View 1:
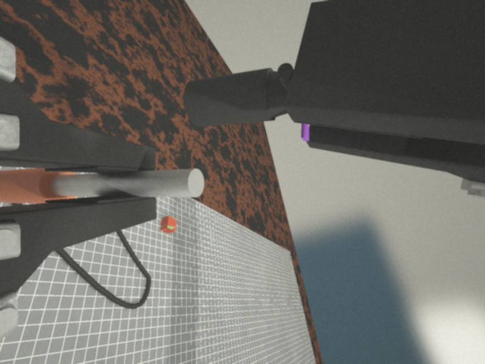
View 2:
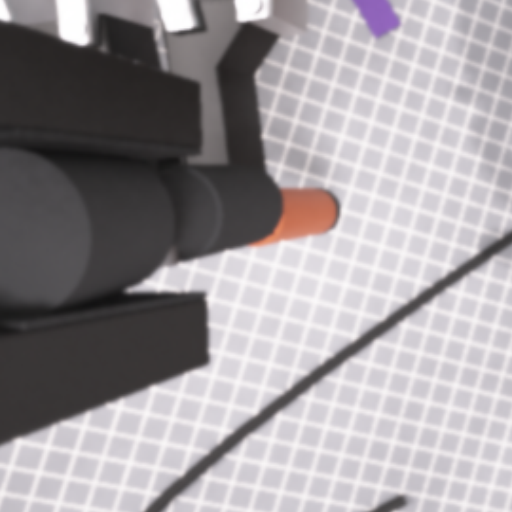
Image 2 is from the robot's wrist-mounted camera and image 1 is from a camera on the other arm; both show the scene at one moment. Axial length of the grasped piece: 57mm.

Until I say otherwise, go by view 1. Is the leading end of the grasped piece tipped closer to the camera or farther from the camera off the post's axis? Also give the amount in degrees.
Closer, 1°
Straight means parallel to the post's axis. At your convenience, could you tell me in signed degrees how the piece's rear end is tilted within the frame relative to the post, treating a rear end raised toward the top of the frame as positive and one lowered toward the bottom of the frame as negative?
-2°
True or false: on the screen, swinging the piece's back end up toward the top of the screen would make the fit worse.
False
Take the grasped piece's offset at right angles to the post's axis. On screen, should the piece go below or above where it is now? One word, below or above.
below
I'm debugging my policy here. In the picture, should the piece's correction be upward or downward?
Downward
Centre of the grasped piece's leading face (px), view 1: (196, 103)
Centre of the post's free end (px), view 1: (196, 182)
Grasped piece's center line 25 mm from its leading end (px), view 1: (272, 95)
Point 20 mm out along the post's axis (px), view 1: (254, 181)
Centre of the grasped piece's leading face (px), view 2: (245, 204)
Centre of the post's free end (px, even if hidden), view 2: (110, 230)
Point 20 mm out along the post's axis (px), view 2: (37, 237)
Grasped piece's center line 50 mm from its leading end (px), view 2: (58, 228)
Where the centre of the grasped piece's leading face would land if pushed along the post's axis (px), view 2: (247, 204)
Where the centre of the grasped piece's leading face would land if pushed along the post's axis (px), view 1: (193, 104)
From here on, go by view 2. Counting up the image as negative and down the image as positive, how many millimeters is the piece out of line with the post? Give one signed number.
-2.7 mm
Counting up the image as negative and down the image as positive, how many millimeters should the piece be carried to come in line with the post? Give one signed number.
+2.7 mm
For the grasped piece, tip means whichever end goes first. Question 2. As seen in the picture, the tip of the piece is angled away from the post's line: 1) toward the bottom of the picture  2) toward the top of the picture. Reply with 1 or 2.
2
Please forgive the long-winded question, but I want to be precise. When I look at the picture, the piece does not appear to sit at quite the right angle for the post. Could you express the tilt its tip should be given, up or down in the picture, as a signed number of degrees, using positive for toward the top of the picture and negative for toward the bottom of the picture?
-2°
